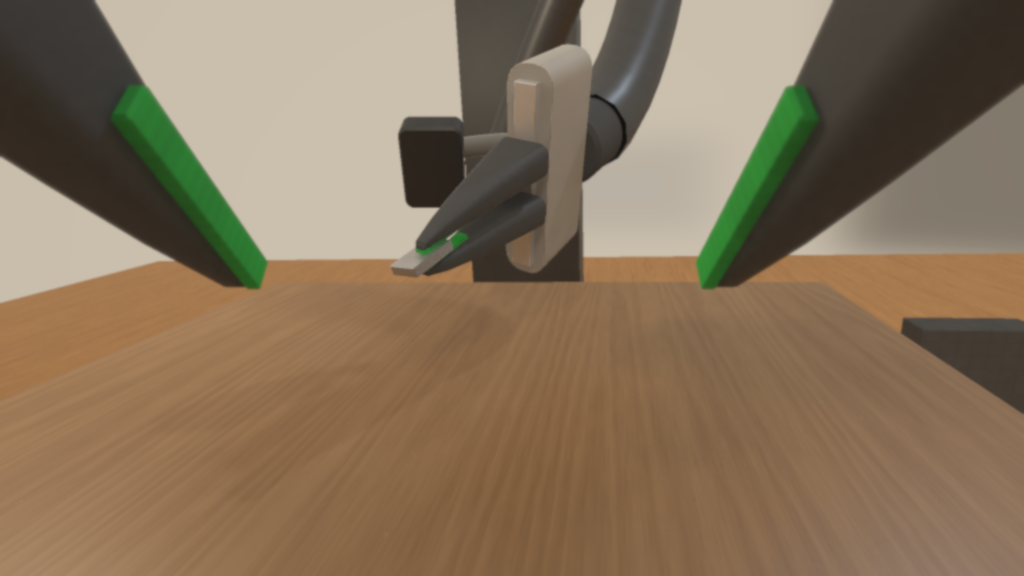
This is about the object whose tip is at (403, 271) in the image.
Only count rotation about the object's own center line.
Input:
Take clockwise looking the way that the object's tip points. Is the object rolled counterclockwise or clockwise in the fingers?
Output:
Clockwise
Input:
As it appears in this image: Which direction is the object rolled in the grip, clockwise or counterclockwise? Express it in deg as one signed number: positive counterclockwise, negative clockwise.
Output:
13.4
